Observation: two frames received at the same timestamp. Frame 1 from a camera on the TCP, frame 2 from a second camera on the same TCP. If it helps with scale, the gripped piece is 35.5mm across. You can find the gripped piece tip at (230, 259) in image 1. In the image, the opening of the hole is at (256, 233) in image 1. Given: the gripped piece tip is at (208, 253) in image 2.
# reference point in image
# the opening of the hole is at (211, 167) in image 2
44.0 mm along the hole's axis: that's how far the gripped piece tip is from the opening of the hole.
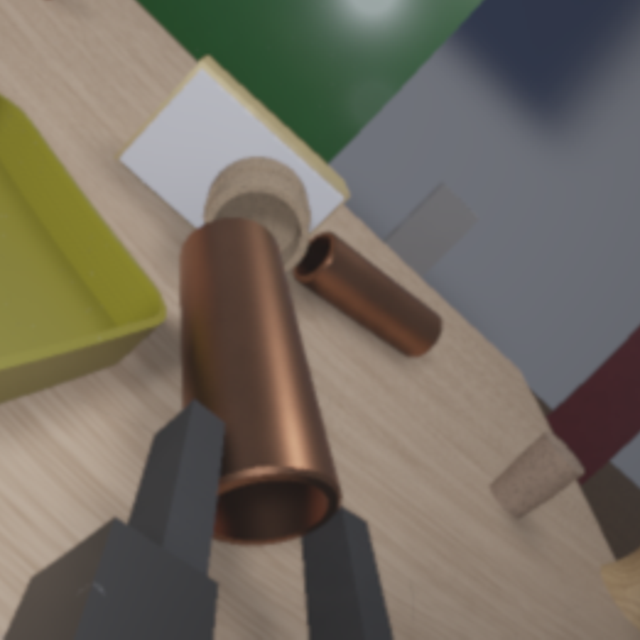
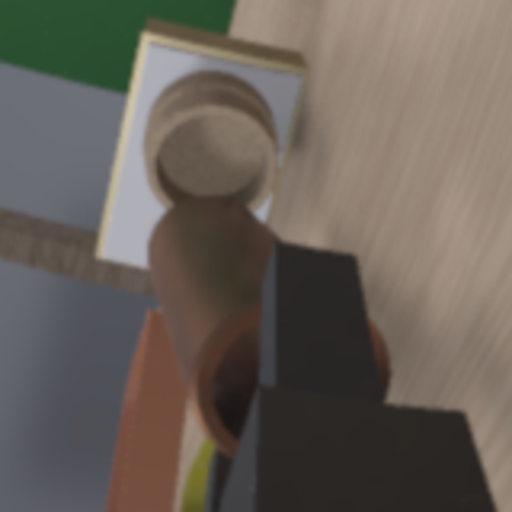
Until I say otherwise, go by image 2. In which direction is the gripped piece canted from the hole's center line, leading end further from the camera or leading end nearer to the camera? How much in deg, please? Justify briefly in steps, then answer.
Leading end at (208, 253)
50 mm back along its center line: (239, 302)
If it were straight, that would be at (211, 345)
The difference has a component of 38.3 px nearer to the camera
At about 3.52 px/mm, that's 38.3 / 3.52 = 10.9 mm
Its rear end leans asin(10.9 / 50) = 13° that way, so its leading end points further from the camera
Answer: Further, 13°
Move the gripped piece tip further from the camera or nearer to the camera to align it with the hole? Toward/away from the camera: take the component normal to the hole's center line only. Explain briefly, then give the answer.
Image 2: leading end at (208, 253), hole at (211, 167)
Image 1: leading end at (230, 259), hole at (256, 233)
Let g be the gap along the axis, d the offset away from image 2's camera, and s the offset to the right in image 2
s ≈ -1.7 mm
In image 2 it looks 25.4 mm out along the axis: 0.36 g + 0.93 d + 0.01 s = 25.4
In image 1 it looks 9.7 mm out along the axis: 0.35 g - 0.42 d + 0.84 s = 9.7
Solving: g = 44.1 mm, d = 10.3 mm
Answer: Nearer
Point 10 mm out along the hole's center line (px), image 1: (255, 242)
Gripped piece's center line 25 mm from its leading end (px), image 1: (235, 304)
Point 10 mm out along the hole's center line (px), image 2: (212, 178)
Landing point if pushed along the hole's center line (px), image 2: (207, 196)
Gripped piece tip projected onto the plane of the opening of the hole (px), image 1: (236, 218)
